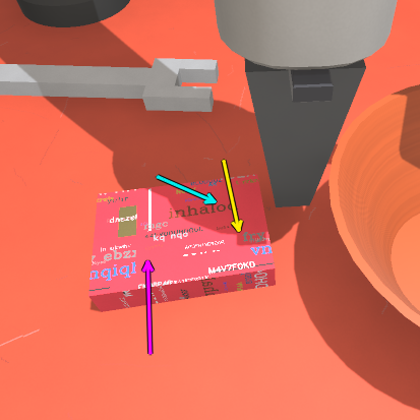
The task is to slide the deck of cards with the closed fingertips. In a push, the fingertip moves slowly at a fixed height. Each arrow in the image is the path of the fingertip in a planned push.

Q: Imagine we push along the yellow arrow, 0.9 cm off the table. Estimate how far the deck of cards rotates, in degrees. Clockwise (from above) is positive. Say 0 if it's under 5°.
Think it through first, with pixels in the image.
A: The push goes from [223, 161] to [238, 230].
In the image, it goes mostly down.
The center of mass is at [184, 238].
The push's line passes right of the center of mass.
Pushing down, right of the center of mass, turns it clockwise.
Answer: 36
